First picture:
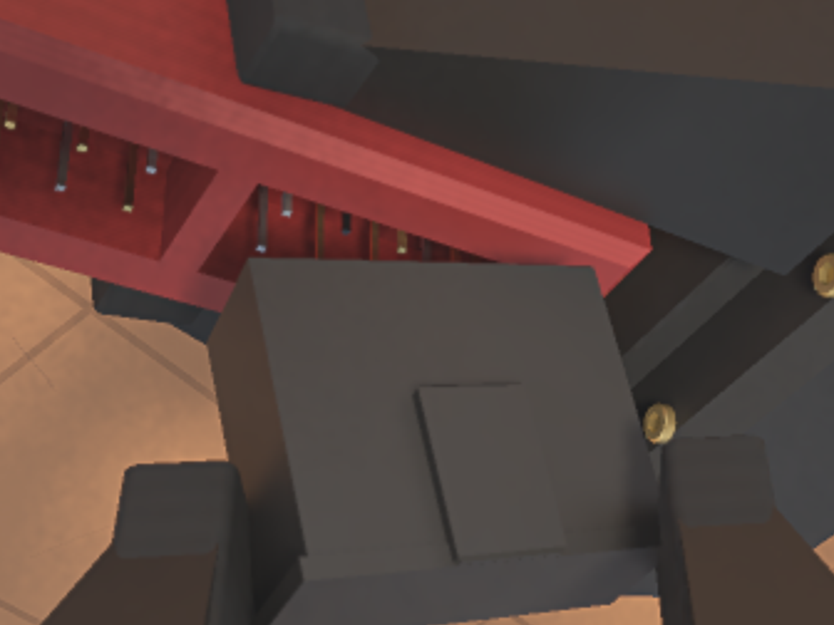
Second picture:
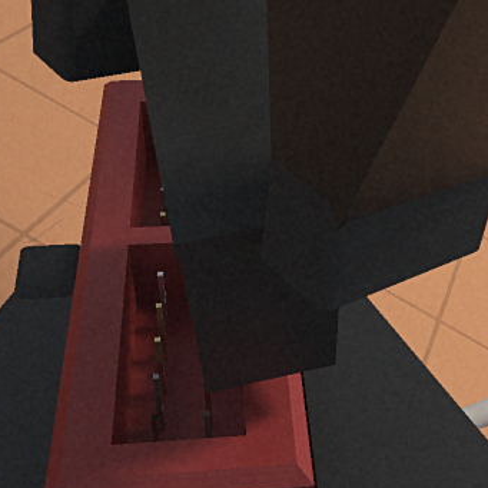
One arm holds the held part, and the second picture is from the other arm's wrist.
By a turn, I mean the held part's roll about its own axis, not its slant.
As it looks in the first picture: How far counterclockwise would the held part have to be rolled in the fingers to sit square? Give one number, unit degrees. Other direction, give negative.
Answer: 25
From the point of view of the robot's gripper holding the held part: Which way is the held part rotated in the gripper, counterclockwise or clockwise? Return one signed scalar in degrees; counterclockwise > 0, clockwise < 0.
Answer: -25
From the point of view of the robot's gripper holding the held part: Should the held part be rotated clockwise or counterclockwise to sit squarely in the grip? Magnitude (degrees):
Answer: 25° counterclockwise
